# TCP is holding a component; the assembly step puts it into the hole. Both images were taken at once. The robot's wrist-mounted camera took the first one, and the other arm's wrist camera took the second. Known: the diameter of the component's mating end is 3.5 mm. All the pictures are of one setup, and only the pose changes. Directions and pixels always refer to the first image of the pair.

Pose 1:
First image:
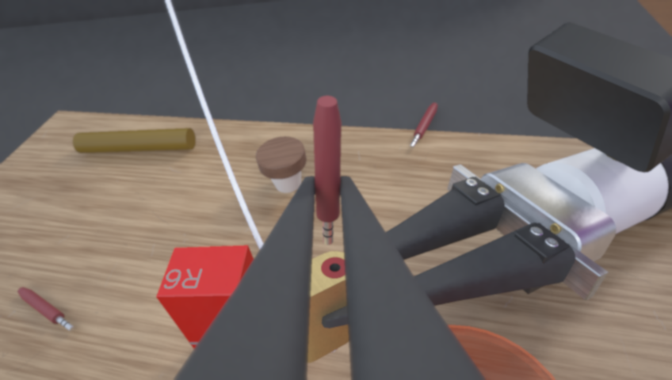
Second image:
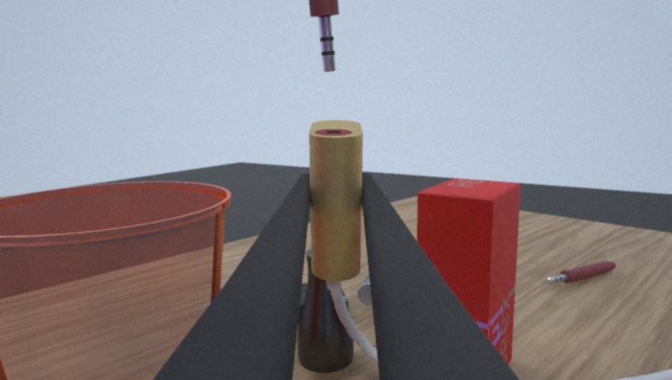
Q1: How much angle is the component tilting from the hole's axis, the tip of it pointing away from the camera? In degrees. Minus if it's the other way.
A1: +4.9
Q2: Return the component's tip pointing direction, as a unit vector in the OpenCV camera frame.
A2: [-0.01, 0.71, 0.71]

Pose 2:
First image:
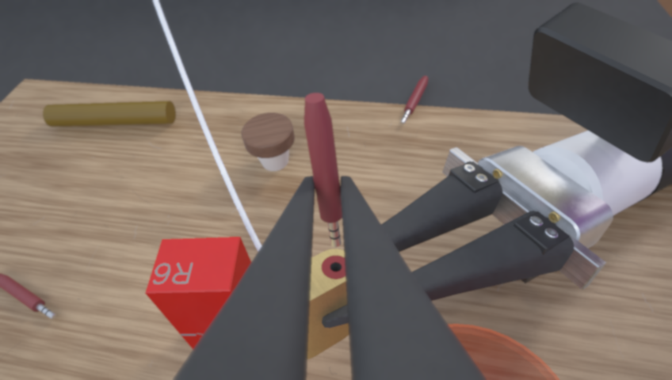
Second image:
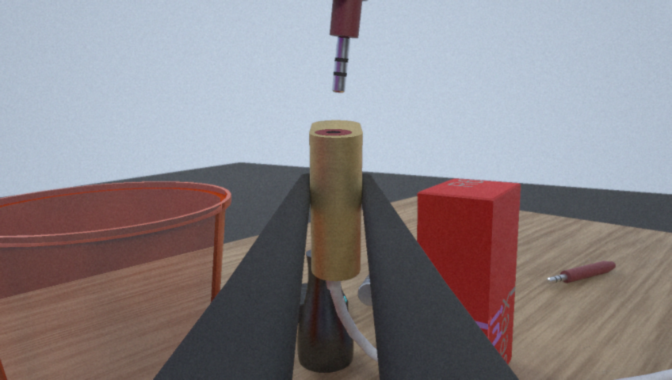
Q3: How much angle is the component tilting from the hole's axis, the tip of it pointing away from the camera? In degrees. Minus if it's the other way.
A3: -2.9
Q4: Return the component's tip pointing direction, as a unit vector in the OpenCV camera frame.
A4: [0.10, 0.74, 0.67]
